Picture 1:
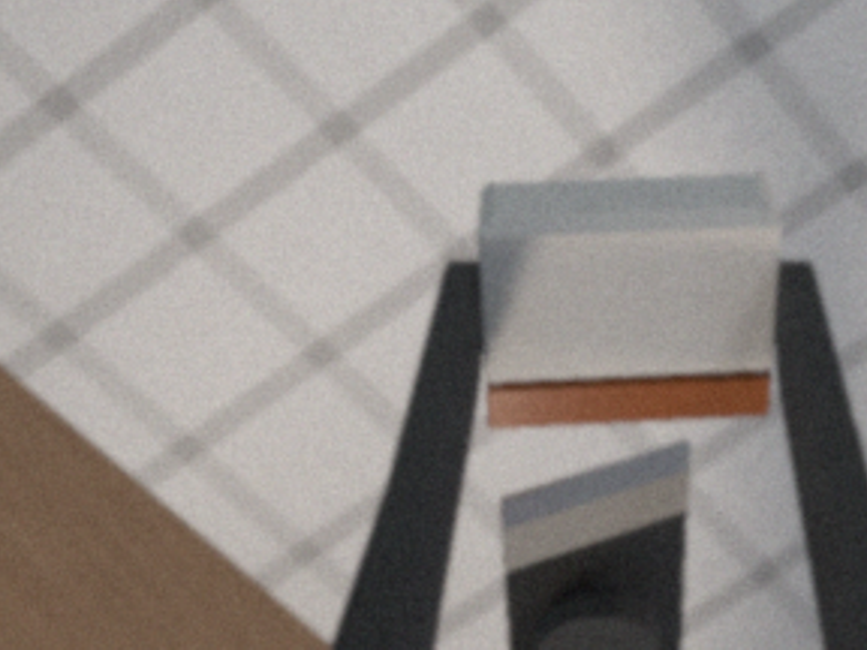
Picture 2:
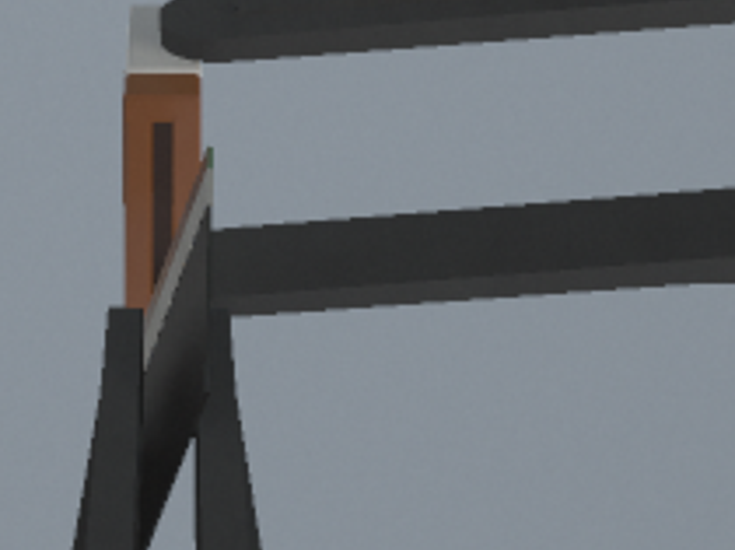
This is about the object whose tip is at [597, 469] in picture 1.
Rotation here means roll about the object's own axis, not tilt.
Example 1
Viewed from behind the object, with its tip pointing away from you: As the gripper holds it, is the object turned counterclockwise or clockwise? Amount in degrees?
Clockwise, 17°
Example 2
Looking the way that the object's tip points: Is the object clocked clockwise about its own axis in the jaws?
Yes
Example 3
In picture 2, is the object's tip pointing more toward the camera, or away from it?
Away
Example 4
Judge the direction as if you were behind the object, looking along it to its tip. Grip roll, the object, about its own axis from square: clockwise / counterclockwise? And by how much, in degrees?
Clockwise, 17°
